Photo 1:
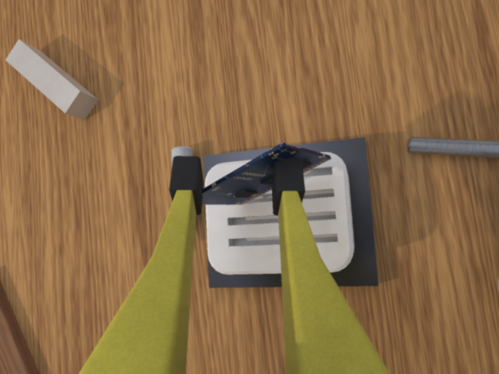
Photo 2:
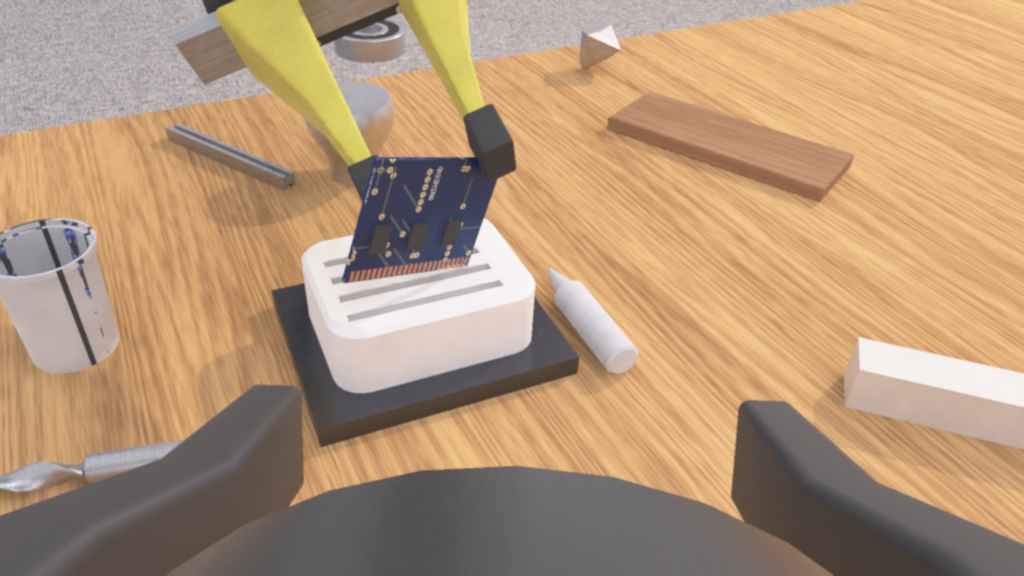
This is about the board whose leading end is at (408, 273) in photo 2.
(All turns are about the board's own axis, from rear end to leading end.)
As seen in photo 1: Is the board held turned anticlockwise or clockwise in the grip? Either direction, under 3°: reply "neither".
anticlockwise
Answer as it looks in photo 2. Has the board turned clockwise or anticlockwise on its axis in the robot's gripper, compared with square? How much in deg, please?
anticlockwise, 23°
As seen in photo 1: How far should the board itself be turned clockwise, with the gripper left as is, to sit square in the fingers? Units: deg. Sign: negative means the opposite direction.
23
